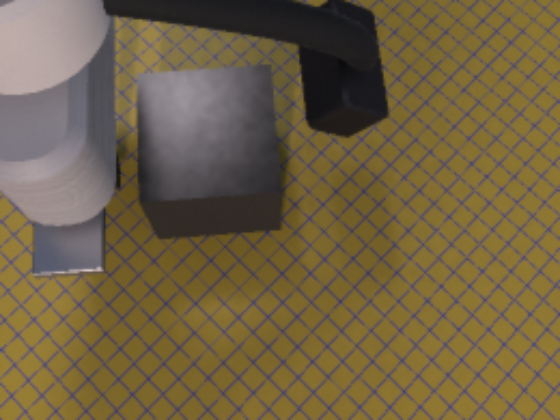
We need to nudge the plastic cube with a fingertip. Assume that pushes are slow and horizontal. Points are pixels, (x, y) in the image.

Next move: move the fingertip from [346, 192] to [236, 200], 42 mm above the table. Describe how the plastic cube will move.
It slides, and turns clockwise by about 20° (seen from above).
